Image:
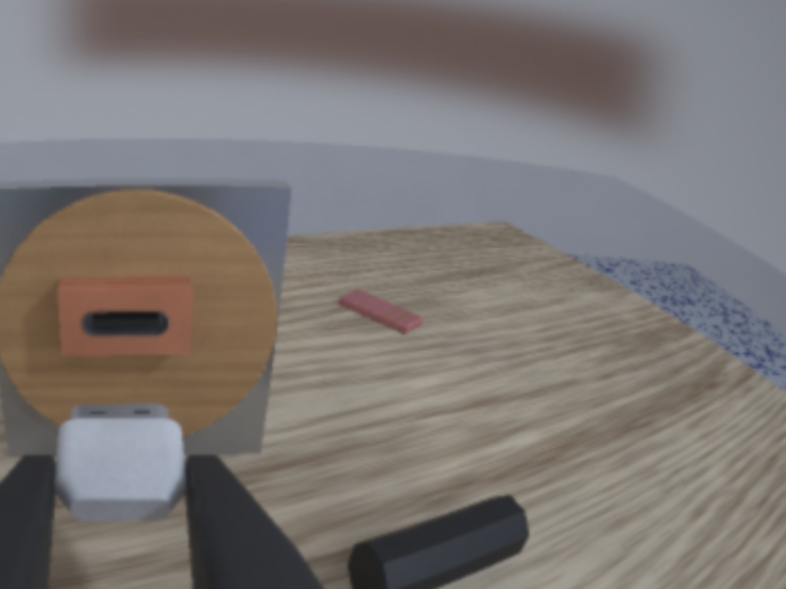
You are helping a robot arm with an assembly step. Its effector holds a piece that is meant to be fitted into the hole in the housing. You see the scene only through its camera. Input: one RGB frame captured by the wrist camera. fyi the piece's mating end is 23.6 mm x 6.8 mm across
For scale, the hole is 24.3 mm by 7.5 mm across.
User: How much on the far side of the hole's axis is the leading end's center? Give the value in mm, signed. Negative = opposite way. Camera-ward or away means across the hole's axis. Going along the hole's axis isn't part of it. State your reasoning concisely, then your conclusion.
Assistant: Leading end at [120, 413], hole at [125, 323]
Gap along the axis ≈ 34.9 mm
Pushed straight in, it lands at [120, 343]
Its miss has a component of 19.3 px farther from the camera
Scale that way ≈ 3.09 px/mm
Offset = 19.3 / 3.09 = 6.2 mm
Final answer: +6.2
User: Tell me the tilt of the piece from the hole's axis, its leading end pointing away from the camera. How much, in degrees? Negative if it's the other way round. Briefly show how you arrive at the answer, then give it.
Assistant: Leading end at [120, 413]
20 mm back along its center line: [120, 476]
If it were straight, that would be at [119, 467]
The difference has a component of 9.7 px farther from the camera
At about 3.46 px/mm, that's 9.7 / 3.46 = 2.8 mm
Its back end leans asin(2.8 / 20) = 8° that way, so its leading end points closer to the camera
Final answer: -8
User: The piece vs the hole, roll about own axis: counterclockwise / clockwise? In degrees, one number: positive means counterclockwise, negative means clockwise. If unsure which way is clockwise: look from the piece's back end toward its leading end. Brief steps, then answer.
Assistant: Across its leading end, its midline runs from [71, 413] to [168, 413]
Matched to the hole, that would run from [71, 414] to [168, 413]
So it's rolled about 1° clockwise
Final answer: -1
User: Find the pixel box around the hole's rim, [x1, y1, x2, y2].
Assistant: [82, 311, 168, 335]
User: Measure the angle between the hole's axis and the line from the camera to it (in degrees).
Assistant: 28
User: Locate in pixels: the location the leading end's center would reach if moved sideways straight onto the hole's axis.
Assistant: [126, 392]
